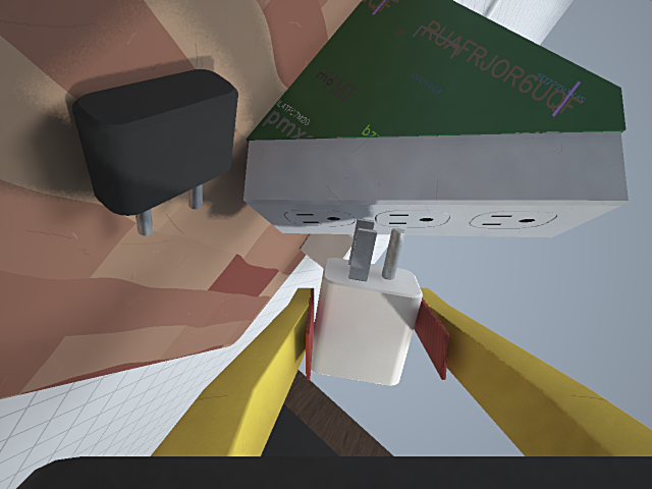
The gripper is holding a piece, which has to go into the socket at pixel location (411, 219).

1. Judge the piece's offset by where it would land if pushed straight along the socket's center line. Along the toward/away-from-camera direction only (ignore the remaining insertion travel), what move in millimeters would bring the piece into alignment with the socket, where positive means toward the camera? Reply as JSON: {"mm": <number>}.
{"mm": -25}
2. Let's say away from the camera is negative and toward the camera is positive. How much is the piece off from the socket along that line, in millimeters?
+25 mm
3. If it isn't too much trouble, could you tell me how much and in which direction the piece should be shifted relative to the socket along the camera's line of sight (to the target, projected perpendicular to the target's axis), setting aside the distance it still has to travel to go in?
25 mm away from the camera
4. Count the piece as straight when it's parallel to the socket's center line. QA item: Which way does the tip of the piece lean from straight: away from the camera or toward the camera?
The tip leans 28° toward the camera.
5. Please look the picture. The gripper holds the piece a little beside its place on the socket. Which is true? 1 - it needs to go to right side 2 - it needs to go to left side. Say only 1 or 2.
1
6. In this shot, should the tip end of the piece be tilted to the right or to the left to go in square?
It should be tilted to the left.
